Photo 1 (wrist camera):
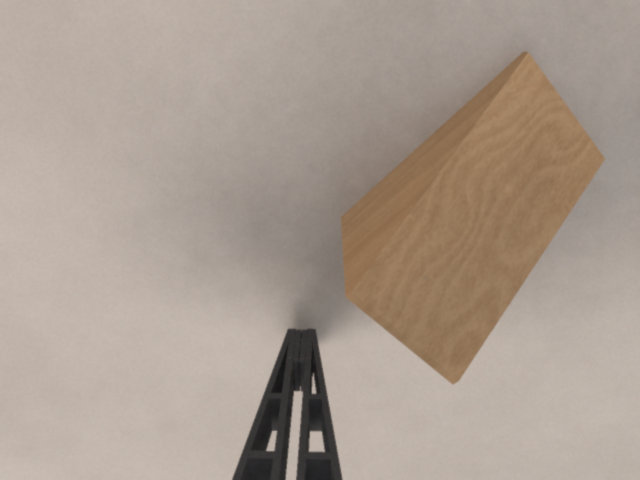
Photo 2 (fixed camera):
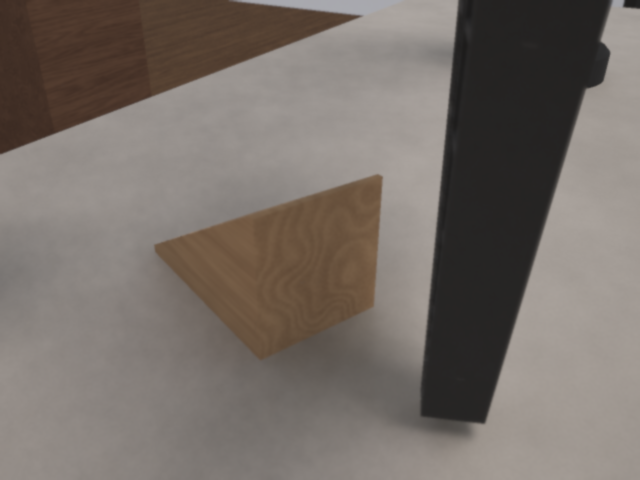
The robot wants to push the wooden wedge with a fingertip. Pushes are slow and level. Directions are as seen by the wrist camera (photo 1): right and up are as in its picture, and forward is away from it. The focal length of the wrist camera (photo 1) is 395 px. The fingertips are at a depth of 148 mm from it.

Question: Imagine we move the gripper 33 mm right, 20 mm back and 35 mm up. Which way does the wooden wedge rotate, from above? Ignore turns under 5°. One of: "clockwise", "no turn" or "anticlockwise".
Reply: no turn
